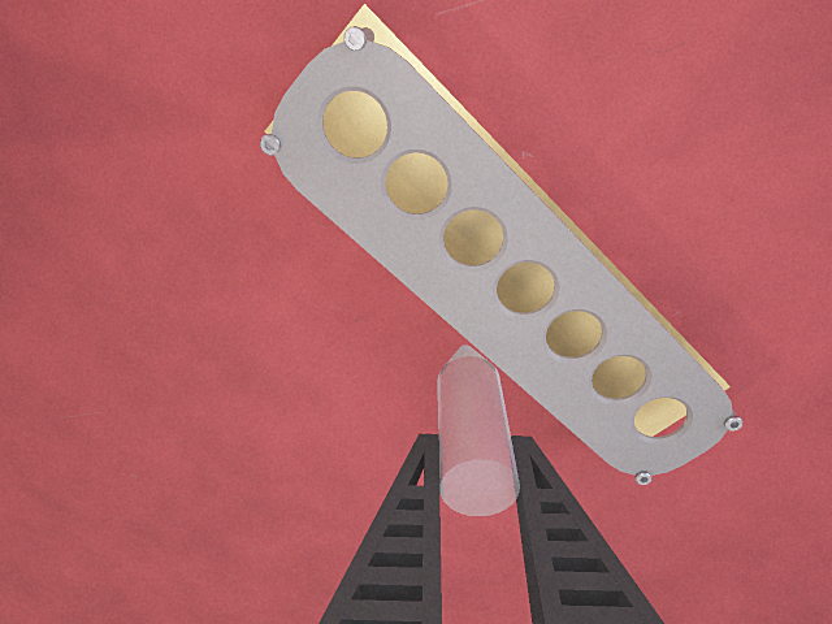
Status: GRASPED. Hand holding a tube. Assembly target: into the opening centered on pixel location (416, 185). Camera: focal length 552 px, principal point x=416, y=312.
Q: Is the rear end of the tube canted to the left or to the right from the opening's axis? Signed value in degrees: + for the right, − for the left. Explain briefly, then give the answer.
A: Tip at x=465, y=351
30 mm back along its center line: x=473, y=425
If it were straight, that would be at x=468, y=422
The difference has a component of 5.2 px to the right
At about 4.5 px/mm, that's 5.2 / 4.5 = 1.2 mm
Its rear end leans asin(1.2 / 30) = 2° that way, so its tip points to the left
Answer: 2
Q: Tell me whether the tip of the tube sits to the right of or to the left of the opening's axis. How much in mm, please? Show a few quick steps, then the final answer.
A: Tip at x=465, y=351, opening at x=416, y=185
Gap along the axis ≈ 36.7 mm
Pushed straight in, it lands at x=462, y=292
Its miss has a component of 52.0 px to the right
Scale that way ≈ 3.17 px/mm
Offset = 52.0 / 3.17 = 16.4 mm
Answer: right, 16.4 mm
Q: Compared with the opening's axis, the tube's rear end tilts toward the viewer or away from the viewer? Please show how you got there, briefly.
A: Tip at x=465, y=351
30 mm back along its center line: x=473, y=425
If it were straight, that would be at x=468, y=422
The difference has a component of 3.1 px away from the viewer
At about 3.56 px/mm, that's 3.1 / 3.56 = 0.9 mm
Its rear end leans asin(0.9 / 30) = 2° that way, so its tip points toward the viewer
Answer: away
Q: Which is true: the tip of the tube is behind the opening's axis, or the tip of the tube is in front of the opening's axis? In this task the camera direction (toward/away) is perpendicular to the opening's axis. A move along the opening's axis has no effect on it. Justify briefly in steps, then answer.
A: Tip at x=465, y=351, opening at x=416, y=185
Gap along the axis ≈ 36.7 mm
Pushed straight in, it lands at x=462, y=292
Its miss has a component of 104.2 px away from the viewer
Scale that way ≈ 3.0 px/mm
Offset = 104.2 / 3.0 = 34.7 mm
Answer: behind
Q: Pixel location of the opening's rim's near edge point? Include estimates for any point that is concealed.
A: x=417, y=153
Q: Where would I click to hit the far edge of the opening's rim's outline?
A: x=415, y=215
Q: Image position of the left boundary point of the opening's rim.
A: x=385, y=184
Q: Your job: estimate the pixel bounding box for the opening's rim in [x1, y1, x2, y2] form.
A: [385, 154, 447, 215]
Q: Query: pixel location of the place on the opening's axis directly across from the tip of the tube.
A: x=407, y=225
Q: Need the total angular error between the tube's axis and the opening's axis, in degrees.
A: 3 deg
